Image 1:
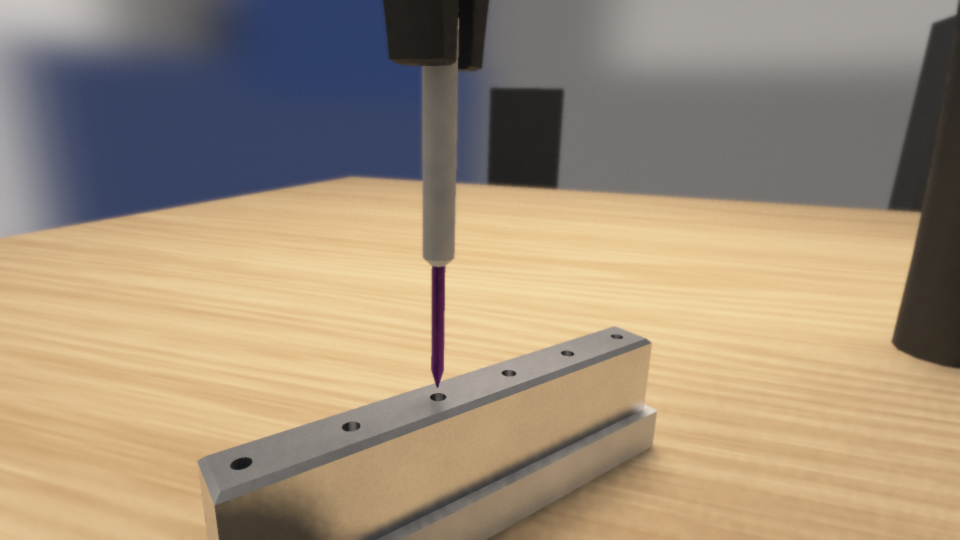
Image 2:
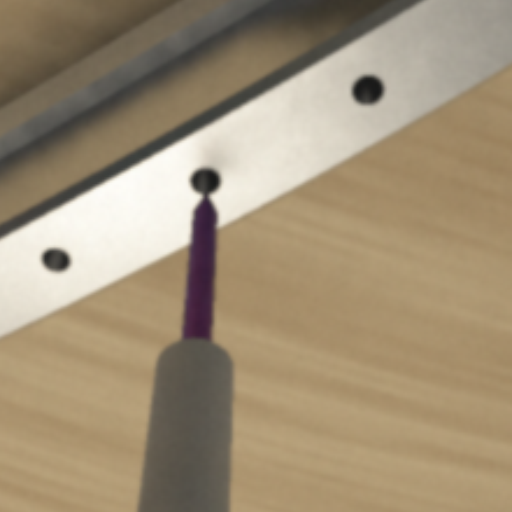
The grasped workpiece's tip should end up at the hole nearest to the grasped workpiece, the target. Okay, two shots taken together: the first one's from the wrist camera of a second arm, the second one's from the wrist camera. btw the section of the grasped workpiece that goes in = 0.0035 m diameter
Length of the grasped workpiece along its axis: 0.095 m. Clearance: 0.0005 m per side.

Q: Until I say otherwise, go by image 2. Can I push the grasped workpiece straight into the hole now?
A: Yes. It's lined up and straight, so slide it straight in.
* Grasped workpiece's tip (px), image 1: (437, 387)
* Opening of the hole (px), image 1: (438, 397)
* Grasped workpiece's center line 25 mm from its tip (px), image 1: (438, 301)
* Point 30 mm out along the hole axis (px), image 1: (439, 293)
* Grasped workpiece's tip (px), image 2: (206, 194)
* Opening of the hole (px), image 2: (205, 181)
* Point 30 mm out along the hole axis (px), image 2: (197, 311)
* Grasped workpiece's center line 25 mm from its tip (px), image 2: (199, 302)
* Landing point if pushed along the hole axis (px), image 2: (207, 184)
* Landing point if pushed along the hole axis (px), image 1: (437, 396)
